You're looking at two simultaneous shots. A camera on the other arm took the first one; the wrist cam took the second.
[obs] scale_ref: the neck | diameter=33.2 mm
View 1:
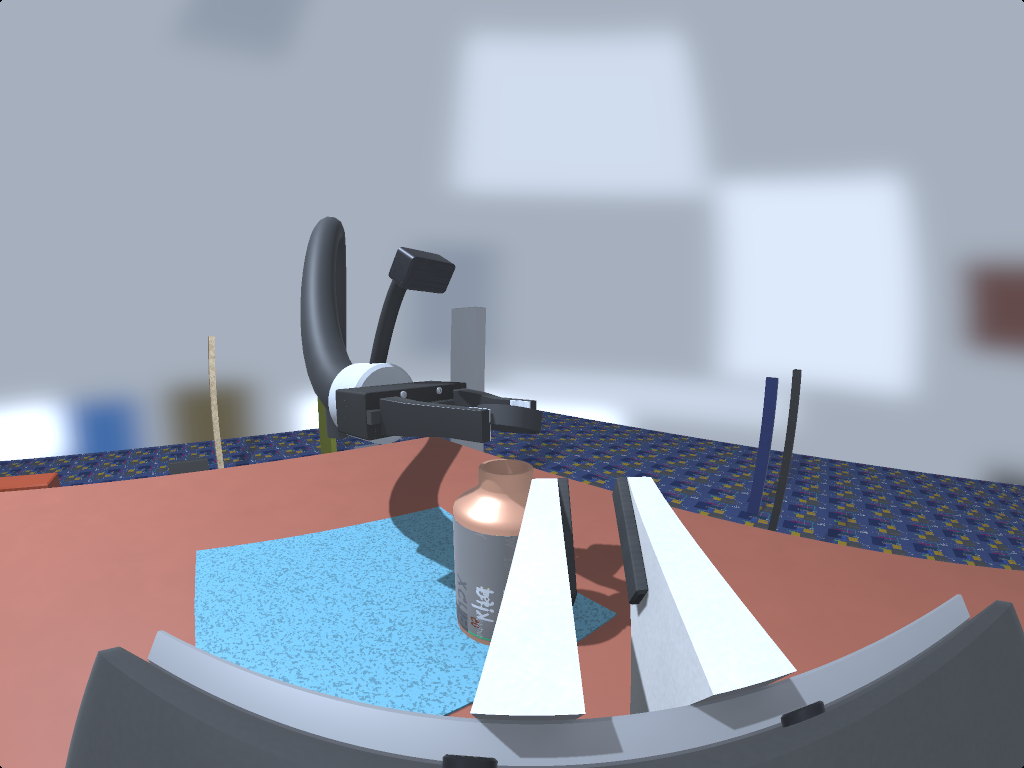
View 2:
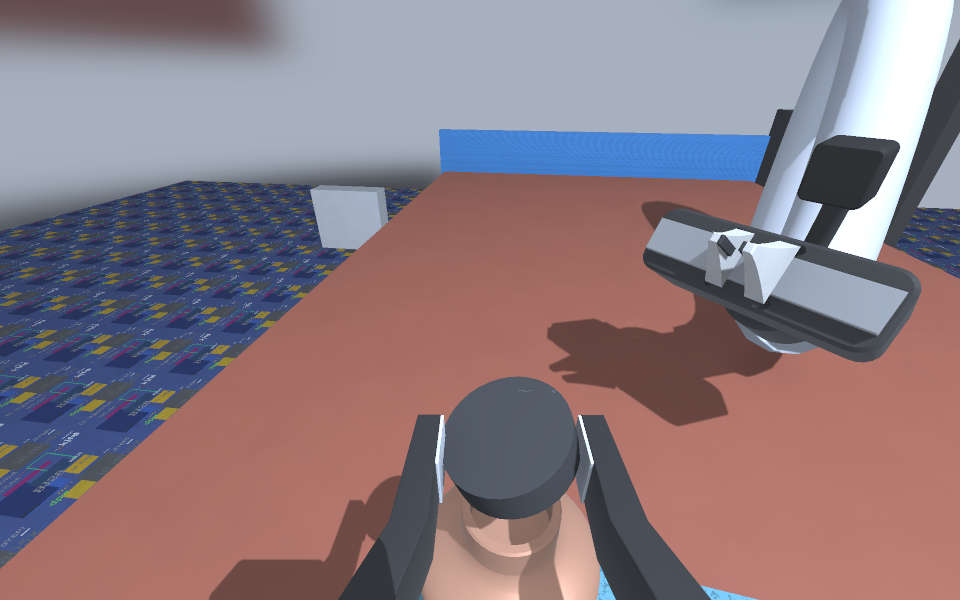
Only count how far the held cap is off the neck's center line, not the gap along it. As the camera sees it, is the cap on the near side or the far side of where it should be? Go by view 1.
the near side
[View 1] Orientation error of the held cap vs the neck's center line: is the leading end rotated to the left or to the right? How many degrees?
left, 5°
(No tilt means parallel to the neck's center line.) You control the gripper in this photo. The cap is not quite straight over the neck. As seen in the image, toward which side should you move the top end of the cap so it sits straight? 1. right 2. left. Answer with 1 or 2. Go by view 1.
2
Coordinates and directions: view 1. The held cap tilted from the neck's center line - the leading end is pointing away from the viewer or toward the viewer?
toward
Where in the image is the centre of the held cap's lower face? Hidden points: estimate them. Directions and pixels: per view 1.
(507, 429)
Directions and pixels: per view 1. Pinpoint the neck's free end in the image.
(506, 466)
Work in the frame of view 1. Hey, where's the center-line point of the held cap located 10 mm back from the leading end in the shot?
(509, 412)
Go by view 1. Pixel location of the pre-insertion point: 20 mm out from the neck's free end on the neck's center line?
(506, 434)
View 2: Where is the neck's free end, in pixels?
(511, 502)
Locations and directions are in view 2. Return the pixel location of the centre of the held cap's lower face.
(515, 451)
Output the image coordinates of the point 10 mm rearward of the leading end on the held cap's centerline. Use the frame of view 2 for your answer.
(506, 432)
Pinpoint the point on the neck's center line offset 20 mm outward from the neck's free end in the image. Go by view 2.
(513, 461)
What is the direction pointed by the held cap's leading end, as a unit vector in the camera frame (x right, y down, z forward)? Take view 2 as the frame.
[0.30, 0.77, 0.57]
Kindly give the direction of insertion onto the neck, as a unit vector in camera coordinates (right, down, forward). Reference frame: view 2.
[0.00, 0.87, 0.50]
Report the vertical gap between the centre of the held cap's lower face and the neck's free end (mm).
23.4 mm
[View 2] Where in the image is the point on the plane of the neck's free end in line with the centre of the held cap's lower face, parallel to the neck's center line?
(512, 499)
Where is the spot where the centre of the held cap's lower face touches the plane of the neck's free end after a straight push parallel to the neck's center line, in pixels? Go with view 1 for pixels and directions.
(506, 466)
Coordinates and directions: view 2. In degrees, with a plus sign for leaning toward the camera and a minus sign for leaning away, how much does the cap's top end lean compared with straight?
+9°
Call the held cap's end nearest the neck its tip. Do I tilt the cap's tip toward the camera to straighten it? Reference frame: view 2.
Yes.
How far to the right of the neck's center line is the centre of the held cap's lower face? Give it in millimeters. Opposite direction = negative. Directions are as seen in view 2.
0.2
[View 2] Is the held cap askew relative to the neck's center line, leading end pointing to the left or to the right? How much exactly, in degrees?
right, 17°
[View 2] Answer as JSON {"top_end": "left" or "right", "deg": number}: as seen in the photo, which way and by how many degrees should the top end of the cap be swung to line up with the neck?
{"top_end": "right", "deg": 17}
